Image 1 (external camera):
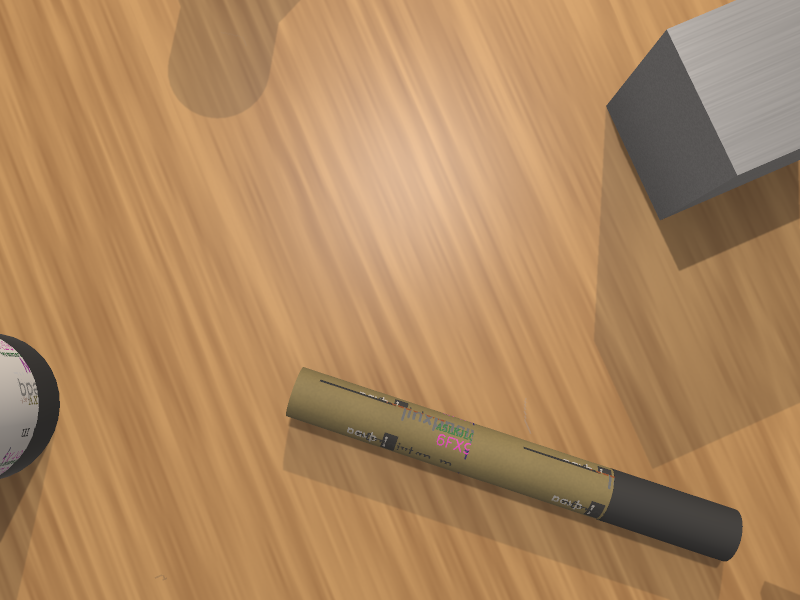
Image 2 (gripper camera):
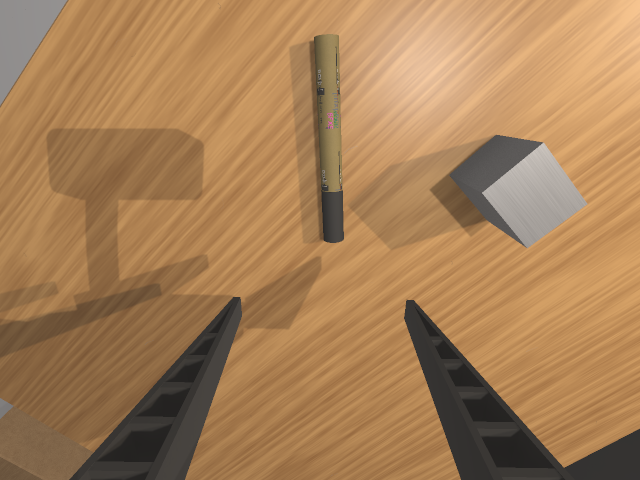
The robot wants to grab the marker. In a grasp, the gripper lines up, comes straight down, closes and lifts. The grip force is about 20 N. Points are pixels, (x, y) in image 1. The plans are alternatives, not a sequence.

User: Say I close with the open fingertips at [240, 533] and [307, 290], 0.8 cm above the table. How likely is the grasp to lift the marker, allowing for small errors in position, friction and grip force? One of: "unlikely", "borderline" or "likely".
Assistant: borderline

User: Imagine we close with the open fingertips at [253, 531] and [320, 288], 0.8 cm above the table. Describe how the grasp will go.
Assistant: It's held firmly, and lifts cleanly.

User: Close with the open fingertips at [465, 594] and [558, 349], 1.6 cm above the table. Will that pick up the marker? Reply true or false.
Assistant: false
